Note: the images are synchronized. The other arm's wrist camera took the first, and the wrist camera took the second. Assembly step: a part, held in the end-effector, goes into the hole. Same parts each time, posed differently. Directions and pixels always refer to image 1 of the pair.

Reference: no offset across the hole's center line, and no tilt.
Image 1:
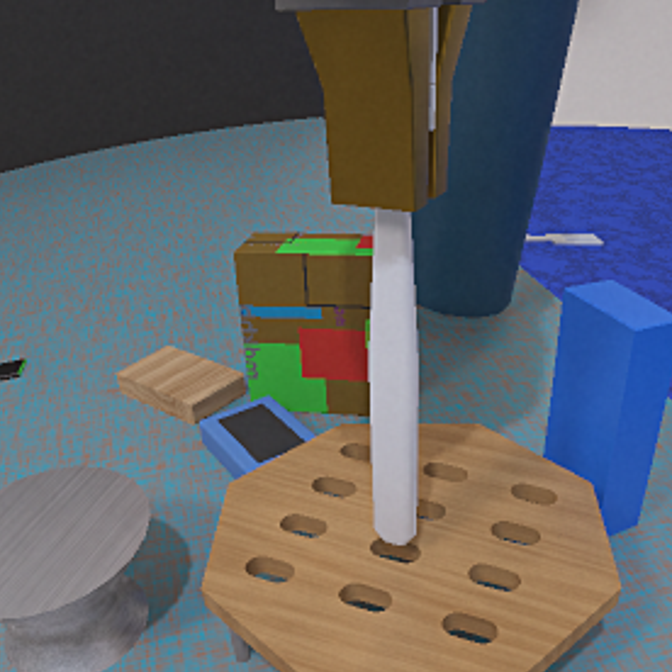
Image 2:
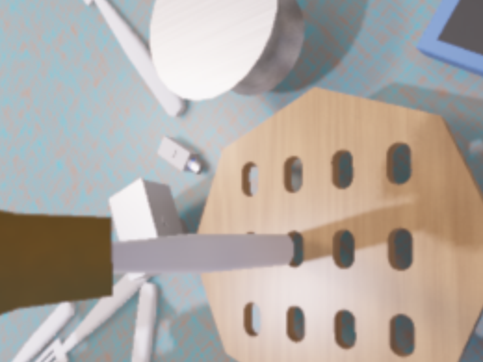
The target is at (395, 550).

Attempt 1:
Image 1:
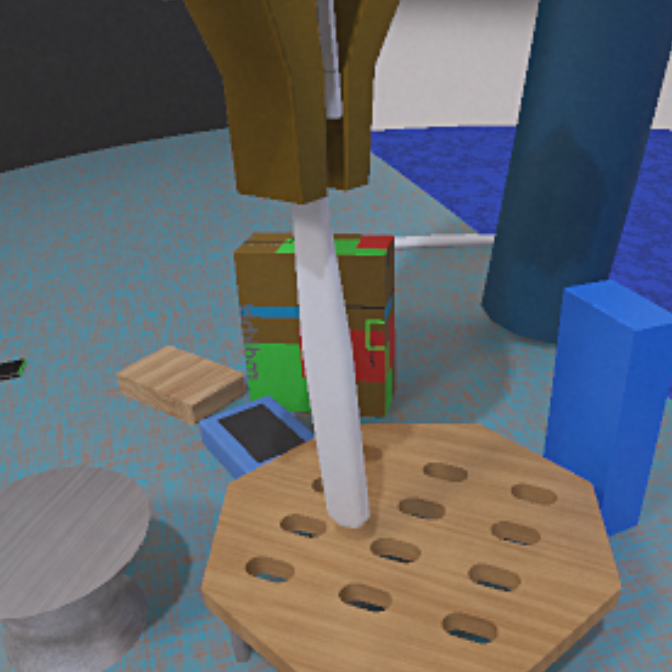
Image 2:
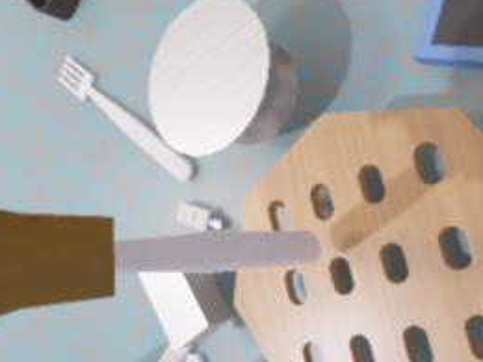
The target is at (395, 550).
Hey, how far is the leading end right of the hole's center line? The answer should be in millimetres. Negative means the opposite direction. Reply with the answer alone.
-13.1

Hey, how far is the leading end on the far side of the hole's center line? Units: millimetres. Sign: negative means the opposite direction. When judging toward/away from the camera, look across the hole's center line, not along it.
3.0

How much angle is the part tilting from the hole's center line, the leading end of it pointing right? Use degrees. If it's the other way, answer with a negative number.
3
